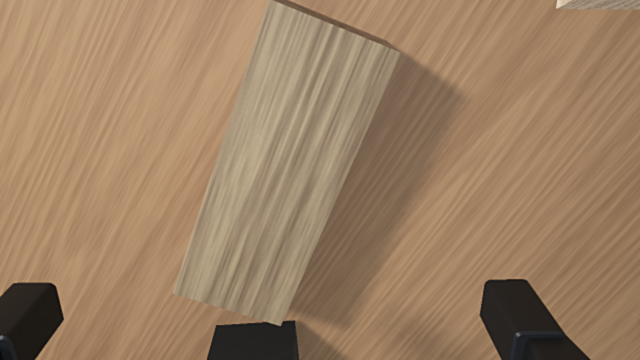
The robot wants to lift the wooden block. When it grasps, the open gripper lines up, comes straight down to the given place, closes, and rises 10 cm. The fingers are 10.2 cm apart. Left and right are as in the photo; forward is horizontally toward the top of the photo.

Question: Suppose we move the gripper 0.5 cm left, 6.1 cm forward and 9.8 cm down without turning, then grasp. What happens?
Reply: It slips out as the fingers close.

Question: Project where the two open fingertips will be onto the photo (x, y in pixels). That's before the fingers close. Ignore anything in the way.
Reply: (137, 11) and (405, 11)
